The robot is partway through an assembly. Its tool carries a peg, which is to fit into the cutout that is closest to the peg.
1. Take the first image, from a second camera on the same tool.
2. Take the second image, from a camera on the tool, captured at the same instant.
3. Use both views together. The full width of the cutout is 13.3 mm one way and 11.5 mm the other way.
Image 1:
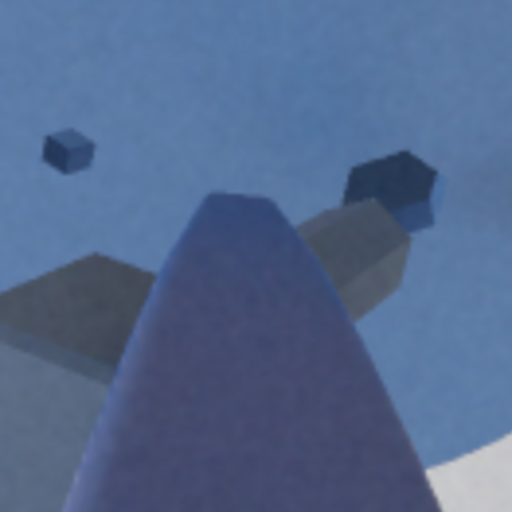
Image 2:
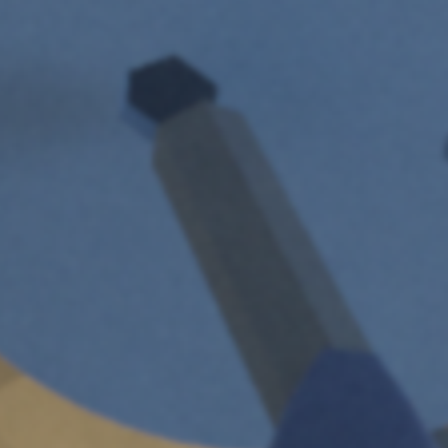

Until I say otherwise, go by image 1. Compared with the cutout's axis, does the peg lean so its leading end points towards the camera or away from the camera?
Away

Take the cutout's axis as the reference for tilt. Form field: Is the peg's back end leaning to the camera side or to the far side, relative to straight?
The back end leans 27° to the camera side.

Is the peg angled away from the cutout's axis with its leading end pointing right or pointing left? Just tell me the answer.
Right

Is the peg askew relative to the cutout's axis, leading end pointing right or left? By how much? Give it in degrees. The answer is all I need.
Right, 20°
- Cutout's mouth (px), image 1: [393, 196]
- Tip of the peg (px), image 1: [362, 249]
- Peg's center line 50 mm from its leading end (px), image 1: [155, 383]
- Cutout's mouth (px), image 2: [168, 103]
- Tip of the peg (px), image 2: [196, 137]
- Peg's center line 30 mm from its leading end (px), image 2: [299, 341]
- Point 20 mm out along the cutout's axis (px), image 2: [146, 177]
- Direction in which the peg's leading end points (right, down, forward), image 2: [-0.41, -0.63, 0.66]
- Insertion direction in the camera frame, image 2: [0.00, -0.35, 0.94]
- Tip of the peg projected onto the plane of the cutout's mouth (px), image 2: [204, 102]
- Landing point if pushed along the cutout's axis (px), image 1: [355, 197]
